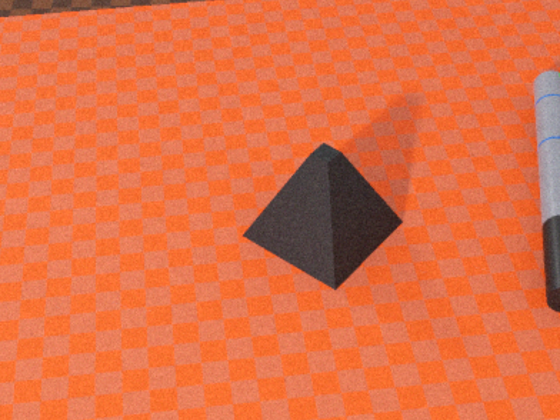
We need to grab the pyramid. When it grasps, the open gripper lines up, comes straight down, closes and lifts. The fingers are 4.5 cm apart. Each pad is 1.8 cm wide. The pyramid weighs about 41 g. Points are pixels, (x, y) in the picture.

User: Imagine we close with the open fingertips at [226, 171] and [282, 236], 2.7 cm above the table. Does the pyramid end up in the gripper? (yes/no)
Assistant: no
